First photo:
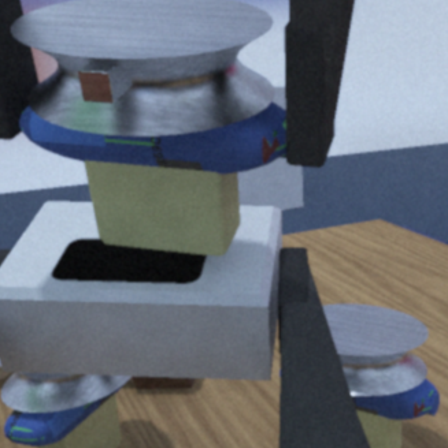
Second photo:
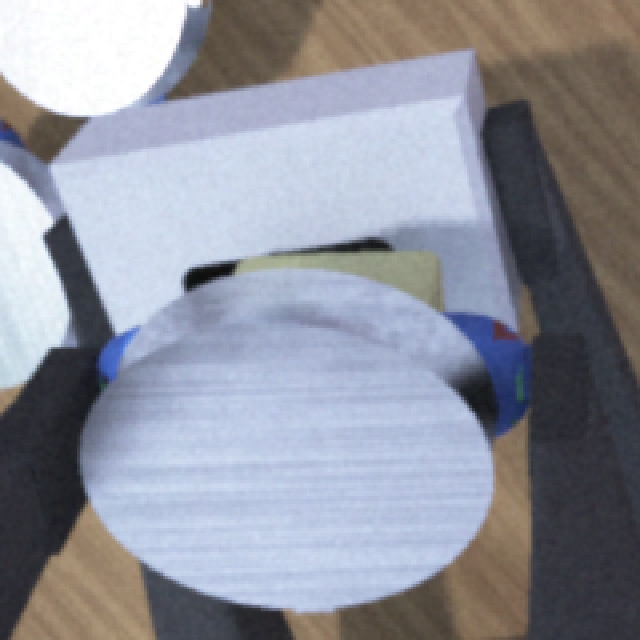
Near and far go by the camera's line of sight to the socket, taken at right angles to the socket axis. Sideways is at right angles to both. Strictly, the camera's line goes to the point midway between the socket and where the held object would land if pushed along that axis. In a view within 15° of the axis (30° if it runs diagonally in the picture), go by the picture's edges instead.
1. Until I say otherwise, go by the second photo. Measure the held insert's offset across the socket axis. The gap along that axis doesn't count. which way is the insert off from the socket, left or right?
right
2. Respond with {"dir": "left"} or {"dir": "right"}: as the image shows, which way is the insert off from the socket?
{"dir": "right"}
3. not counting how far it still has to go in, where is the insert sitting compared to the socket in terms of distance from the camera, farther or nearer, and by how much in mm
nearer, 7 mm
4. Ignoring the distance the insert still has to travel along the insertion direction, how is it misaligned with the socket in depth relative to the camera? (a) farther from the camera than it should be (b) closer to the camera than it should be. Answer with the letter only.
b
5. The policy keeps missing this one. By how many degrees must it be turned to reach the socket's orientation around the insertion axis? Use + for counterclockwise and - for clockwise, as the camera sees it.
8.1°
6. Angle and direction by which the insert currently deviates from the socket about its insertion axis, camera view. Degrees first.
8.1° clockwise
